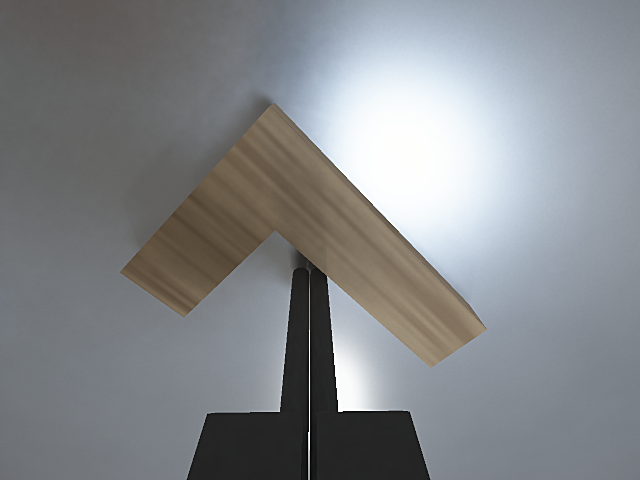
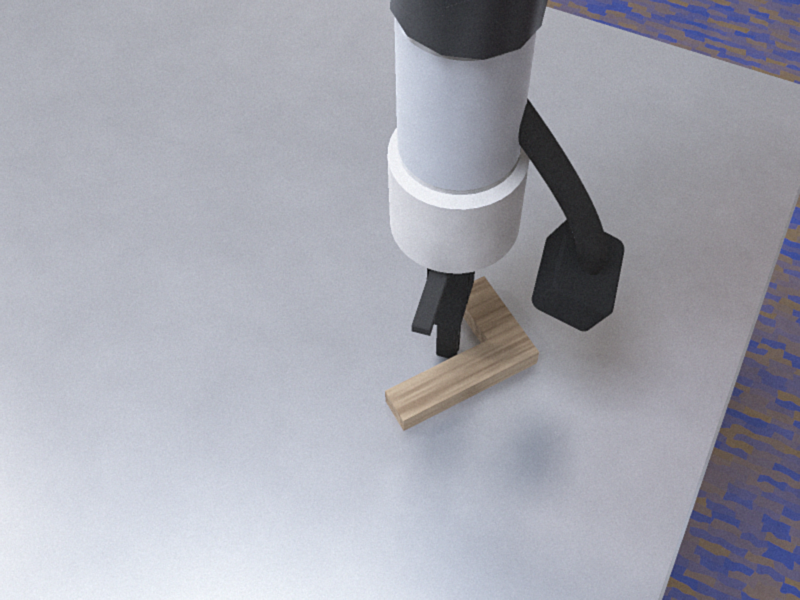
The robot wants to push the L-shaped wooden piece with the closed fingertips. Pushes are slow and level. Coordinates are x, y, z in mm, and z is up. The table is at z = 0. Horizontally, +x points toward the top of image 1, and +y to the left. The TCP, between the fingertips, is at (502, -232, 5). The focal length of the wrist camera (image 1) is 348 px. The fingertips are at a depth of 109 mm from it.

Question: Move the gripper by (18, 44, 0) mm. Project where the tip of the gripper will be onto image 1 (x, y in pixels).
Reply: (155, 231)

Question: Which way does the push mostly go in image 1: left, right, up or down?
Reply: left

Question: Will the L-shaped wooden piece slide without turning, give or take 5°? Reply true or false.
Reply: false

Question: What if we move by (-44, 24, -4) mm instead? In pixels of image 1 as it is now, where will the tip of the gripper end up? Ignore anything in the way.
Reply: (246, 379)

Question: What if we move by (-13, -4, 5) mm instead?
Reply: (321, 325)

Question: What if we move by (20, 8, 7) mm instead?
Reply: (281, 235)

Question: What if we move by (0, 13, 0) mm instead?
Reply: (269, 284)
